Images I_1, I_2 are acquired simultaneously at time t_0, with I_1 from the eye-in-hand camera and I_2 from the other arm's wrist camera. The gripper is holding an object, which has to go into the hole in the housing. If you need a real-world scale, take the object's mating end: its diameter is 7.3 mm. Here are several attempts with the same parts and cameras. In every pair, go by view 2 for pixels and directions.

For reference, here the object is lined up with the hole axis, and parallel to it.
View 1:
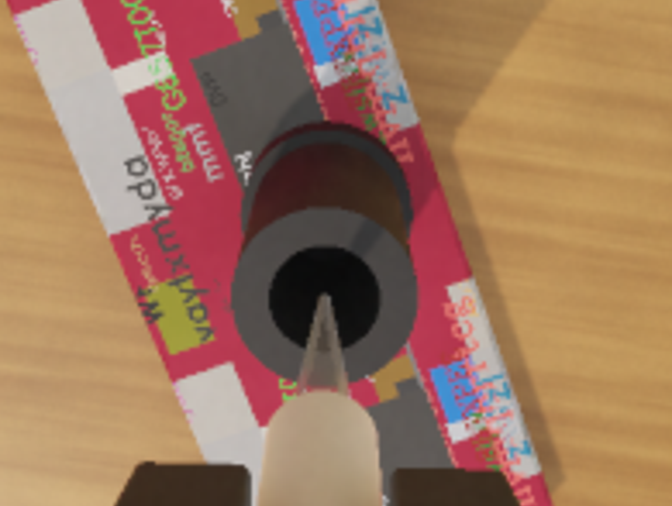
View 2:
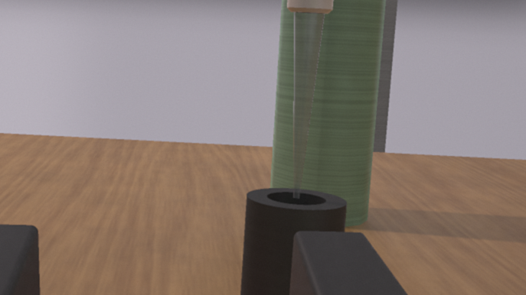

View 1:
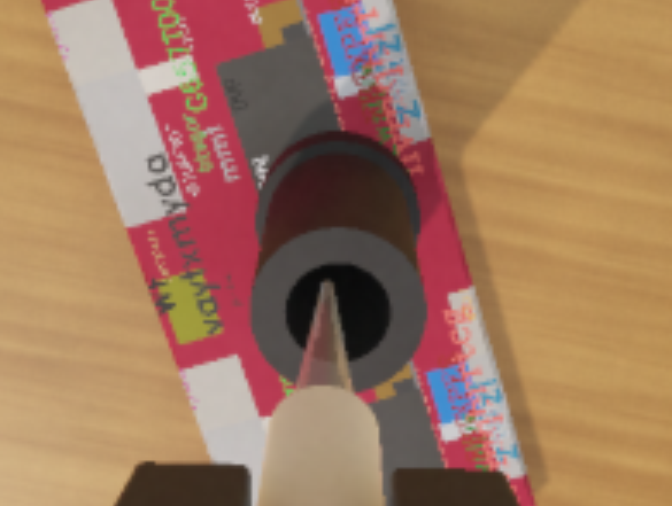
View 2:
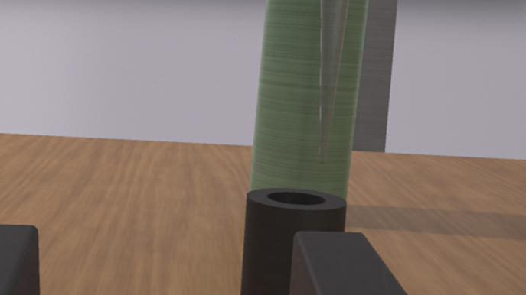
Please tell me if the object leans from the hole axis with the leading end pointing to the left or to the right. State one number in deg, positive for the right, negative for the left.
0
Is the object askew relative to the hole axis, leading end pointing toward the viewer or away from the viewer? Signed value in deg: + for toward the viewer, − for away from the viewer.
0

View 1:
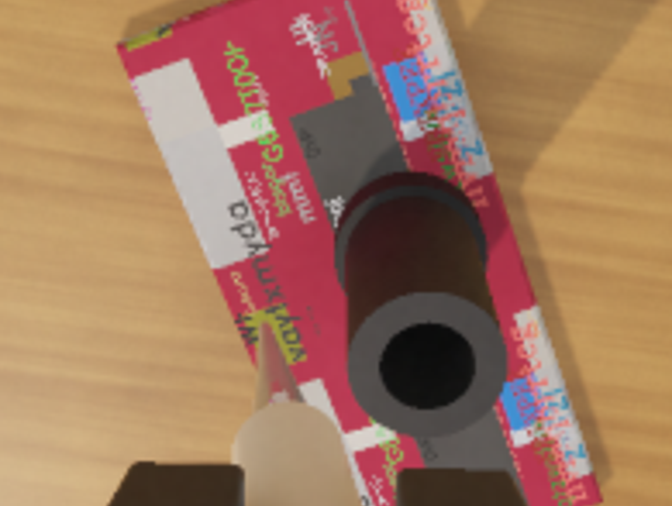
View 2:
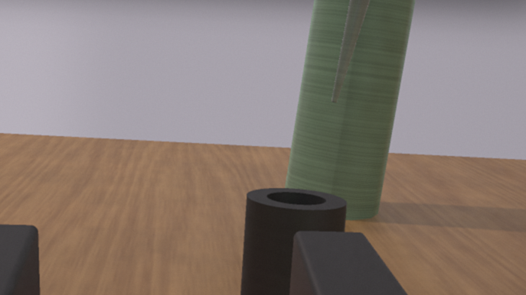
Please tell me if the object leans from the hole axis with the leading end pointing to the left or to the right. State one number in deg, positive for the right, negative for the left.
-10
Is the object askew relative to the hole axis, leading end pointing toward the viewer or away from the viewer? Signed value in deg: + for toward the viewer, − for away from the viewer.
-3
